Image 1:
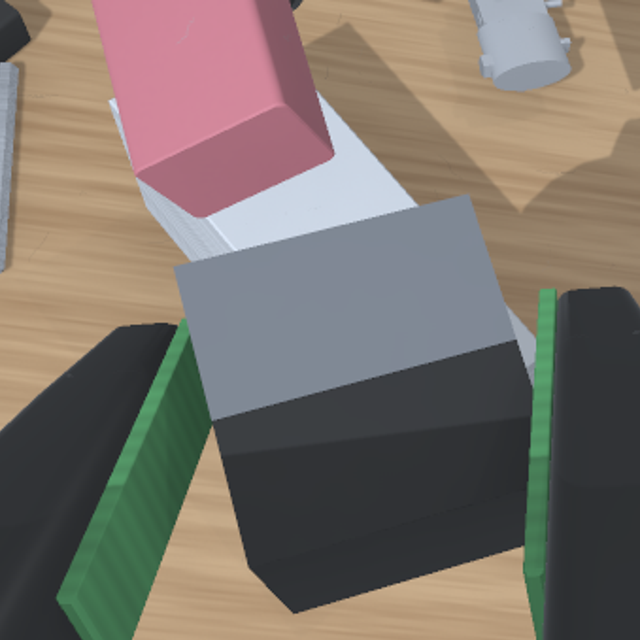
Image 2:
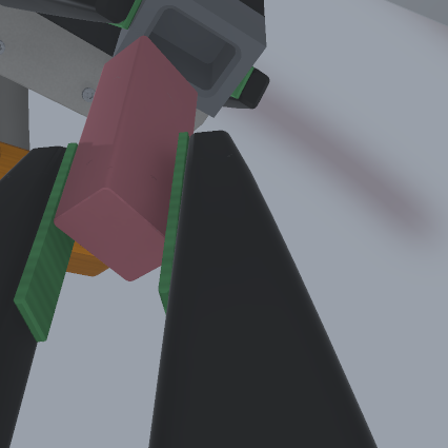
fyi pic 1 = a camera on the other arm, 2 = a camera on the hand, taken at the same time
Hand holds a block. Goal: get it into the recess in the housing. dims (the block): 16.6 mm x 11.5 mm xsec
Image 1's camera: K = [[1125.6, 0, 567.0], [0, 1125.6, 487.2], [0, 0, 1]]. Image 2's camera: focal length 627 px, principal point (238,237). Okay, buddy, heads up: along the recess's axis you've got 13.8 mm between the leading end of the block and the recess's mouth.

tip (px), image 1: (238,165)
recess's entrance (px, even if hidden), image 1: (339,284)
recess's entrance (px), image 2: (188,54)
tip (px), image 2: (151,80)
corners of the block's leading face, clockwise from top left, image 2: (101,65), (144,32), (199,94), (157,122)
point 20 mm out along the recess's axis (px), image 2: (182,103)
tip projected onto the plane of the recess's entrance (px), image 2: (158,47)
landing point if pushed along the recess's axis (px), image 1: (272,289)
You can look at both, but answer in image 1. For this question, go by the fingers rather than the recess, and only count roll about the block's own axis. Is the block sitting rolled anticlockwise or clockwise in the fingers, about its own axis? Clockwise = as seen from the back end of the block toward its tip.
anticlockwise
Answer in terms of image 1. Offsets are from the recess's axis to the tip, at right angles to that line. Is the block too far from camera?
No
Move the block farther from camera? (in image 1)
Yes
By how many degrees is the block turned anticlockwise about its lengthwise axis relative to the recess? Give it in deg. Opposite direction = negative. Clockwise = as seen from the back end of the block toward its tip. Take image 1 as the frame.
-20
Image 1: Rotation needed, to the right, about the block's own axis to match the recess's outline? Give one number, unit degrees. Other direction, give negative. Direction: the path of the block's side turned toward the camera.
20
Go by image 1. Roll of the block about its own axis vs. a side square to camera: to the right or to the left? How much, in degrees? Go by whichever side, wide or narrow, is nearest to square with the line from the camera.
left, 23°
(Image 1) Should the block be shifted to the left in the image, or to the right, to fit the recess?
It should be shifted to the right.
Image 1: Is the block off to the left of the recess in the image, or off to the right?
It's off to the left.
